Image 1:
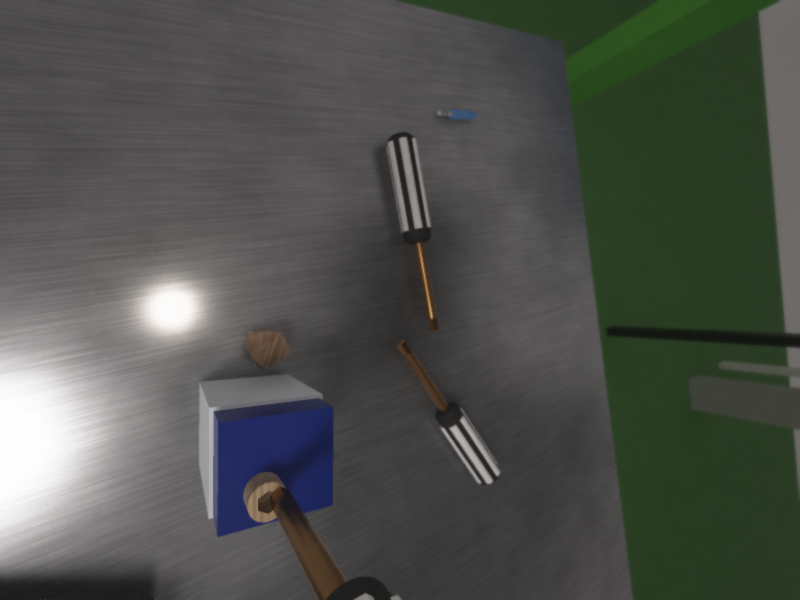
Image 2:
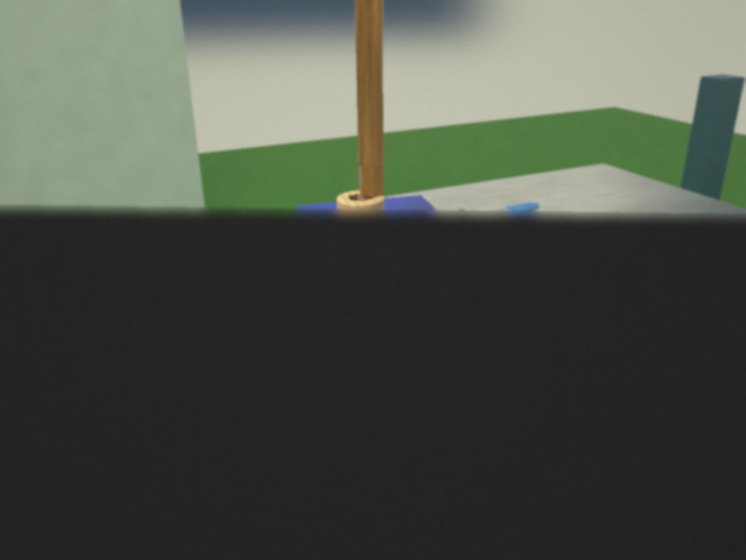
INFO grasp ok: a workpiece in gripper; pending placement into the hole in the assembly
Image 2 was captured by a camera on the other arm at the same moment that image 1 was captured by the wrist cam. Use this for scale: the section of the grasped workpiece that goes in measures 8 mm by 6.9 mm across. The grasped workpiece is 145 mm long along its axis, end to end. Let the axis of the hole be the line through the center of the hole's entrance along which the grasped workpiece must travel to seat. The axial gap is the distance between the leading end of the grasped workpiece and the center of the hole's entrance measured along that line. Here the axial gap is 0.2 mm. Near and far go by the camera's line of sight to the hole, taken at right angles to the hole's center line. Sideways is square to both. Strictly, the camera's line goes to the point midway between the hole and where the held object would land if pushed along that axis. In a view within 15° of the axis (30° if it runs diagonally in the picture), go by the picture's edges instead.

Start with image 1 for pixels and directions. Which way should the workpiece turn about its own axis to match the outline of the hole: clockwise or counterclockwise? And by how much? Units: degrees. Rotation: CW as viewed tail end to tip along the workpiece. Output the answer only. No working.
counterclockwise, 1 deg
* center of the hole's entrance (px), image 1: (268, 502)
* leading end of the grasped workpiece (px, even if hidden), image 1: (279, 496)
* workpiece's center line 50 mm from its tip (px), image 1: (322, 572)
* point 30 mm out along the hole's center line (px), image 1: (289, 543)
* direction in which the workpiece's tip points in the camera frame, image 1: [-0.51, 0.01, 0.86]
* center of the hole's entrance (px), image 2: (360, 197)
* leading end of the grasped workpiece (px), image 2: (371, 194)
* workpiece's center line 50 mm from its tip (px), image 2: (369, 28)
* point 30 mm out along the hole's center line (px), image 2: (358, 100)
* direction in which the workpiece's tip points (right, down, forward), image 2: [0.01, 0.91, 0.41]
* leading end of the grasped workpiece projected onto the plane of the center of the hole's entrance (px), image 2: (371, 195)
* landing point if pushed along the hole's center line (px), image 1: (279, 496)
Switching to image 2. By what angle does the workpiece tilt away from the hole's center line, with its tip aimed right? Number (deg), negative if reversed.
0
